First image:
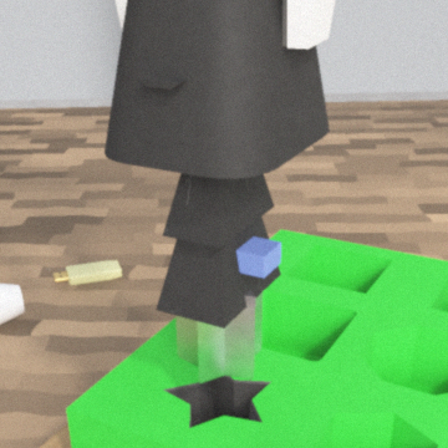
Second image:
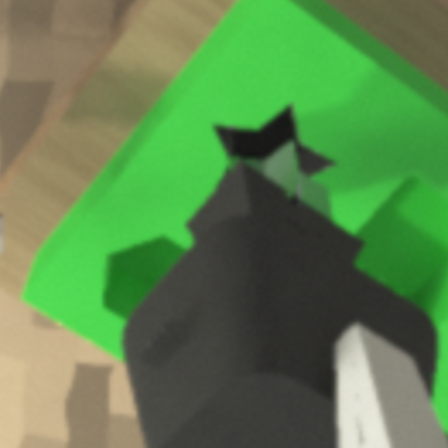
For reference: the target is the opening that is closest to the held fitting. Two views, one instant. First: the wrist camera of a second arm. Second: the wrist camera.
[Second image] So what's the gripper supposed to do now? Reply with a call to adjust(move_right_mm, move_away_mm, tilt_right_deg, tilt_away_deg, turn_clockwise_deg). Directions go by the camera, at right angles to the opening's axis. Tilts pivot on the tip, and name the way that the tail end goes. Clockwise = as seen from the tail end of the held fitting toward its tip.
adjust(-0.9, -0.7, 0, 0, 0)
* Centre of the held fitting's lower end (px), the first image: (221, 362)
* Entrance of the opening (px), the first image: (219, 396)
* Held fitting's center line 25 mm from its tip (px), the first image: (220, 276)
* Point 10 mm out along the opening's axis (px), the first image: (219, 364)
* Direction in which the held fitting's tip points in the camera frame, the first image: [0.04, 0.87, 0.49]
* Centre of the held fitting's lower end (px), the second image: (273, 185)
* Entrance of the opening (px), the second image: (268, 162)
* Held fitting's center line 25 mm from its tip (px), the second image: (276, 245)
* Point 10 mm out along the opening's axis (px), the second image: (268, 182)
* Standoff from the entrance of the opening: 10.1 mm
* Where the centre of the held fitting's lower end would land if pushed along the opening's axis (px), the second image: (272, 165)
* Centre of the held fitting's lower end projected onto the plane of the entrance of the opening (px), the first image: (221, 393)
